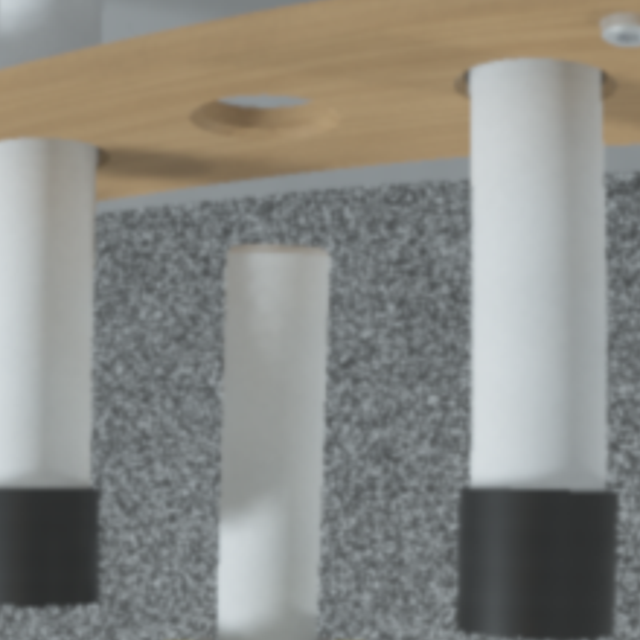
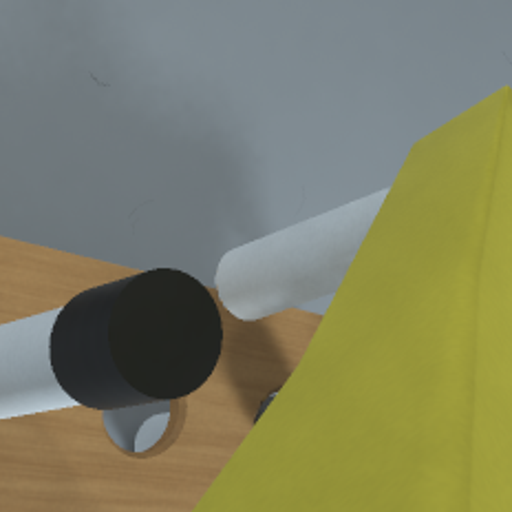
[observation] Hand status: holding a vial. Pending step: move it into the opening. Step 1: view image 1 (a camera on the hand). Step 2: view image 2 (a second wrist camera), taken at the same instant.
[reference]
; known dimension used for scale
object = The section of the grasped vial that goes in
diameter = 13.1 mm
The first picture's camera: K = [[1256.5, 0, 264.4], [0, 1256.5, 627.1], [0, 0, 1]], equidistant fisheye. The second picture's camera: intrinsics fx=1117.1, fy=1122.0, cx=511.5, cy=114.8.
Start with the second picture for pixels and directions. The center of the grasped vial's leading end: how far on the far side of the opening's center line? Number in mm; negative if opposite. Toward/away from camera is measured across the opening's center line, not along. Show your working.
The second picture: tip at (241, 285), opening at (144, 407)
The first picture: tip at (278, 248), opening at (264, 118)
Let g be the gap along the axis, d the offset away from the second picture's camera, and s the offset downward in the second picture
s ≈ -17.0 mm
In the second picture it looks 18.1 mm out along the axis: 0.52 g + 0.85 d + 0.07 s = 18.1
In the first picture it looks 16.6 mm out along the axis: 0.95 g + 0.23 d - 0.2 s = 16.6
Solving: g = 9.9 mm, d = 16.7 mm
Answer: 16.7
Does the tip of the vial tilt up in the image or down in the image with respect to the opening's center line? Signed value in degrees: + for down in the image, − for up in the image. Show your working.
Tip at (241, 285)
20 mm back along its center line: (321, 255)
If it were straight, that would be at (313, 266)
The difference has a component of 9.4 px up in the image
At about 5.98 px/mm, that's 9.4 / 5.98 = 1.6 mm
Its rear end leans asin(1.6 / 20) = 5° that way, so its tip points down in the image
Answer: 5
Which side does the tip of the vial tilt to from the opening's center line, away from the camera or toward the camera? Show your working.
If it were straight, the vial would be seen about 37° from end-on
It's seen about 44° from end-on
Its rear end leans 44 - 37 = 7° away from the camera, so its tip points toward the camera
Answer: toward
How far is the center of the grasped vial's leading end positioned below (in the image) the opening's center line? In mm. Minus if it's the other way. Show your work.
Tip at (241, 285), opening at (144, 407)
Gap along the axis ≈ 10.0 mm
Pushed straight in, it lands at (209, 294)
Its miss has a component of 97.4 px up in the image
Scale that way ≈ 5.73 px/mm
Offset = 97.4 / 5.73 = 17.0 mm
Answer: -17.0
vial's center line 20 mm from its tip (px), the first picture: (273, 403)
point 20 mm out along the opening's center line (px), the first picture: (262, 294)
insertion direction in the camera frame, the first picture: [0.01, -1.00, -0.10]
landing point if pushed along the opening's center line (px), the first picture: (279, 173)
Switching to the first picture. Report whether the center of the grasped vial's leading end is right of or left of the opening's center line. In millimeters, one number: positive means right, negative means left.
1.8
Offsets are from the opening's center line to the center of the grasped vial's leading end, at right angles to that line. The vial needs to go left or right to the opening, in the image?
Left
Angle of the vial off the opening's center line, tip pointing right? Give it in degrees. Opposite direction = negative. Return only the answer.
1
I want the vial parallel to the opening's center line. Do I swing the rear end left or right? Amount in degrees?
right, 1°
